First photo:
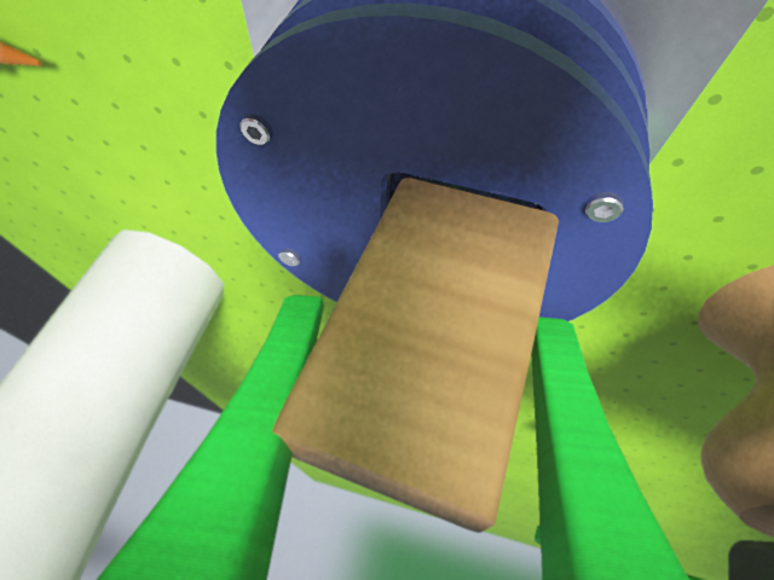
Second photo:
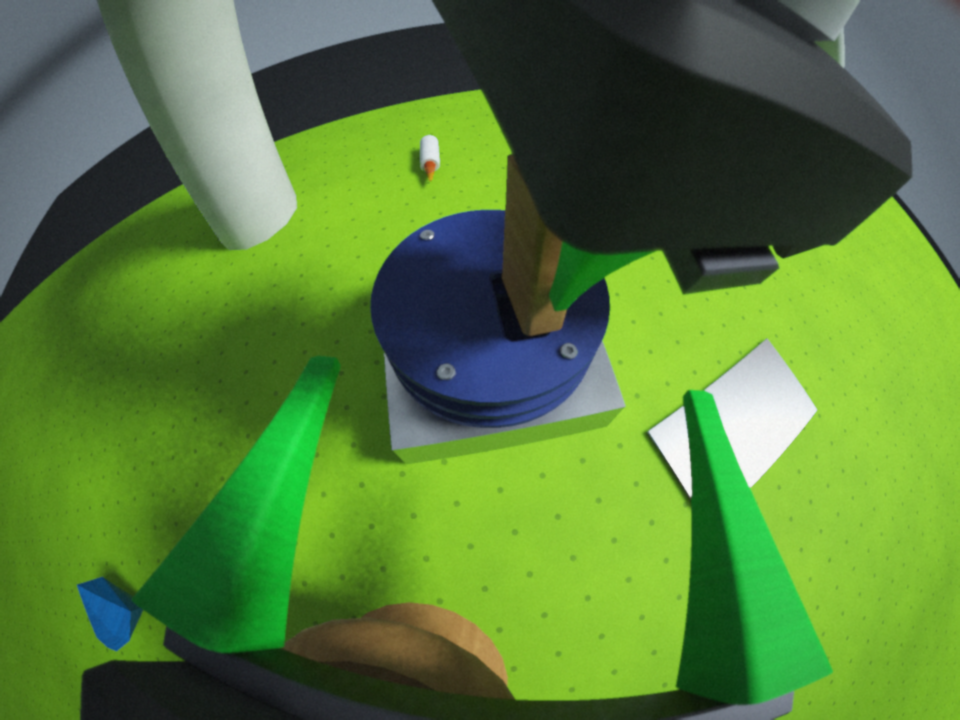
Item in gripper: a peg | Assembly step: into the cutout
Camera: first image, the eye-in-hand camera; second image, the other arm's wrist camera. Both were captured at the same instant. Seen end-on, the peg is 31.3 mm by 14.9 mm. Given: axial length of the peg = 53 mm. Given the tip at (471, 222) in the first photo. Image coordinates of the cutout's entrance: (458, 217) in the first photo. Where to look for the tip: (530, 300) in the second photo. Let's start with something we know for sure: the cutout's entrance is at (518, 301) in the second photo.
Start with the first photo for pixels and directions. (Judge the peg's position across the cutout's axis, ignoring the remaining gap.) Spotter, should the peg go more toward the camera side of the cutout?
No
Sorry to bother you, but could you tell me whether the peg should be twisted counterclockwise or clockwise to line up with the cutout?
Clockwise
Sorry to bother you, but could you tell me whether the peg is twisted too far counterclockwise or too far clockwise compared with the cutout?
Counterclockwise
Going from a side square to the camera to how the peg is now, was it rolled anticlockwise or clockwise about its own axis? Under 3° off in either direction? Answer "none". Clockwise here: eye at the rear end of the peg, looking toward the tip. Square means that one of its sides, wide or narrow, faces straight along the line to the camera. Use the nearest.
Anticlockwise
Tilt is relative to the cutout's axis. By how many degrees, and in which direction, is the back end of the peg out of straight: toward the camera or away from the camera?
1.9°, toward the camera
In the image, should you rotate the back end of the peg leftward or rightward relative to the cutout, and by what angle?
Rightward, 5.0°
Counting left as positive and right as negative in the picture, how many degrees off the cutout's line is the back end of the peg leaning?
5.0°
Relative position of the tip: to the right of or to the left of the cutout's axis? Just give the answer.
Right
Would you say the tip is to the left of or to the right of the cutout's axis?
Right
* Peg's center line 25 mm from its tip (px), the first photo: (435, 322)
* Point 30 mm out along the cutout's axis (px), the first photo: (427, 339)
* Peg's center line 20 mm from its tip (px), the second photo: (536, 260)
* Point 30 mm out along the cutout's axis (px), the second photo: (524, 246)
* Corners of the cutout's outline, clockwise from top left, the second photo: (489, 272), (528, 267), (550, 334), (507, 341)
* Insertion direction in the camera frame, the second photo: [0.03, 0.46, 0.89]
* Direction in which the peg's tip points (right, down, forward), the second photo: [0.01, 0.54, 0.84]
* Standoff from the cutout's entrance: 4 mm
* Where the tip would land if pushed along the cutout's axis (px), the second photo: (530, 306)
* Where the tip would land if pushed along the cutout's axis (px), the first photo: (474, 209)
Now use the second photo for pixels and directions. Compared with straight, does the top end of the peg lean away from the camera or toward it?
away
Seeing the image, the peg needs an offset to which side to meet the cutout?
The left
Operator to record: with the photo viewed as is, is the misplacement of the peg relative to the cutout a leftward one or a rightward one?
Rightward
